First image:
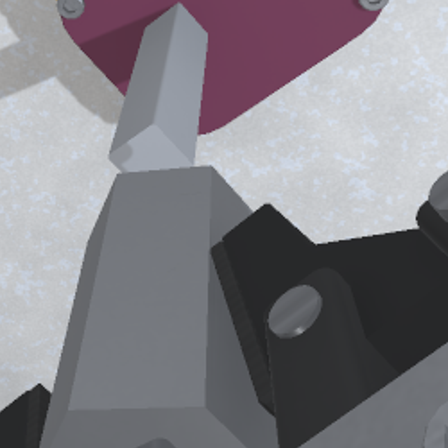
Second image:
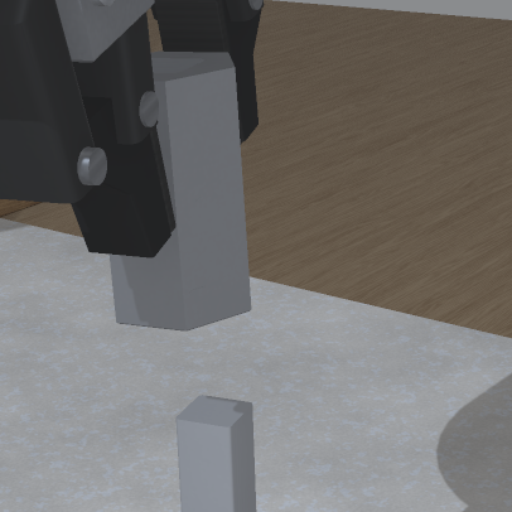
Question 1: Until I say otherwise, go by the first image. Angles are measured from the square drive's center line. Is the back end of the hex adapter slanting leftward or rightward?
It slants rightward.

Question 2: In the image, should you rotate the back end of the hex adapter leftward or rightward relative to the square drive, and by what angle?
Leftward, 2°

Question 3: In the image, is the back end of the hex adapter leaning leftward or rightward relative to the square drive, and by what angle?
Rightward, 2°

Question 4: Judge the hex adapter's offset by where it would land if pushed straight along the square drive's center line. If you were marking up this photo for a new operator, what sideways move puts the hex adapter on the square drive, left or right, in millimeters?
Left, 5 mm

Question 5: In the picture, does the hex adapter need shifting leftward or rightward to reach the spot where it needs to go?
It needs shifting leftward.

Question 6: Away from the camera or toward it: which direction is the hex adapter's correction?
Away from the camera.

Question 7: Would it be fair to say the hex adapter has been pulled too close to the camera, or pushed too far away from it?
pulled

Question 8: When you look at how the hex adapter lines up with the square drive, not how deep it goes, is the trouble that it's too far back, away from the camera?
No

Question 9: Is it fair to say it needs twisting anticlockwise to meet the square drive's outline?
Yes
